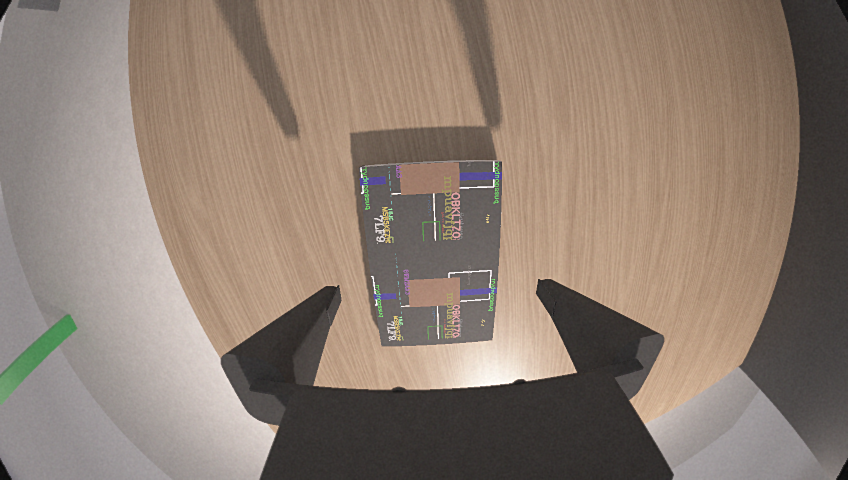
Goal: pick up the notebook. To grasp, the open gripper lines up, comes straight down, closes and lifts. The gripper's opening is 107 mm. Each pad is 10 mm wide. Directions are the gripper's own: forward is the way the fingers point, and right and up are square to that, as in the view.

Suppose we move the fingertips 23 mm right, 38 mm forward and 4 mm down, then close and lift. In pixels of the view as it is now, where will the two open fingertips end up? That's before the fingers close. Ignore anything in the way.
(389, 268) and (547, 263)

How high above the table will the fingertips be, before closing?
8 mm

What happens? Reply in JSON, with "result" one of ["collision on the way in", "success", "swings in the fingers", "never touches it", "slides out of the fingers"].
{"result": "collision on the way in"}
